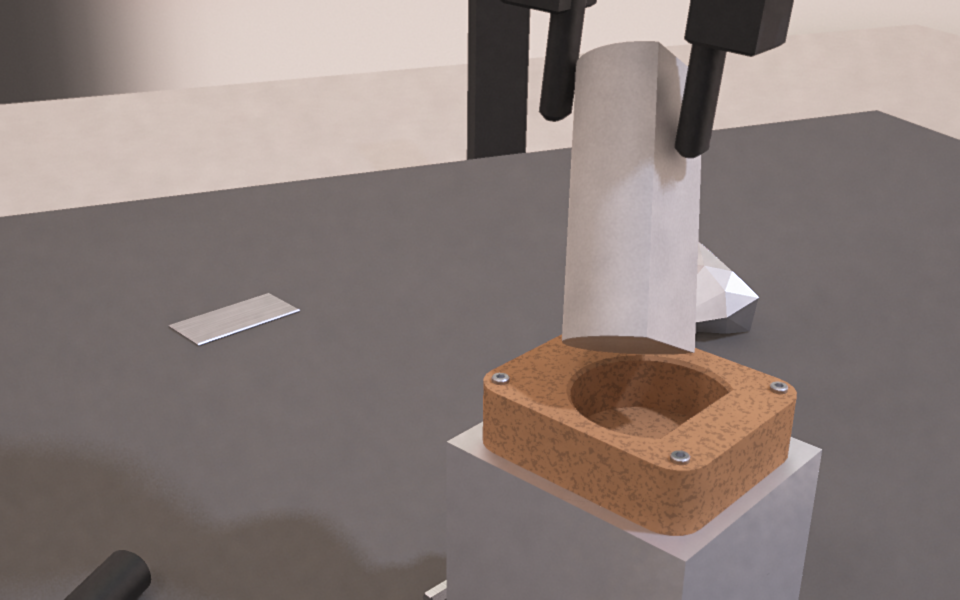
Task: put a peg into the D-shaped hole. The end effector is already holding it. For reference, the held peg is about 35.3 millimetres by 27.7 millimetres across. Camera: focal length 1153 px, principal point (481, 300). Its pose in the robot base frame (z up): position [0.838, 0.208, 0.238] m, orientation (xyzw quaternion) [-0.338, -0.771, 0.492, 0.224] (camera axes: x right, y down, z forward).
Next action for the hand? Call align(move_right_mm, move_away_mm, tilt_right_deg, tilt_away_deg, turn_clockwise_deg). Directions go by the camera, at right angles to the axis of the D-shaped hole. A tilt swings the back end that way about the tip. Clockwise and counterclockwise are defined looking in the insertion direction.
align(5.4, -2.8, 2, -34, 8)

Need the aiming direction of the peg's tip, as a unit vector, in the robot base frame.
[0.44, 0.33, -0.83]

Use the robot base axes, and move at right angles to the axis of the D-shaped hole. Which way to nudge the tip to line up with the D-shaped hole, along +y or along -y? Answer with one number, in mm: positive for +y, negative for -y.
6

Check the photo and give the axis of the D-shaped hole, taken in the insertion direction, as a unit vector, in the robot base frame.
[0.00, 0.00, -1.00]

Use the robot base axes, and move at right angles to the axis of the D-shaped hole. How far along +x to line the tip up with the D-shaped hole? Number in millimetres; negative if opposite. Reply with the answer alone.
-1
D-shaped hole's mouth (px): (651, 394)
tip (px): (633, 345)
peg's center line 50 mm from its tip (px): (641, 149)
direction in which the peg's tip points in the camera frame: [-0.06, 0.99, -0.16]
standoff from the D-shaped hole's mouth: 12 mm
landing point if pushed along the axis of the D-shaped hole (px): (630, 386)
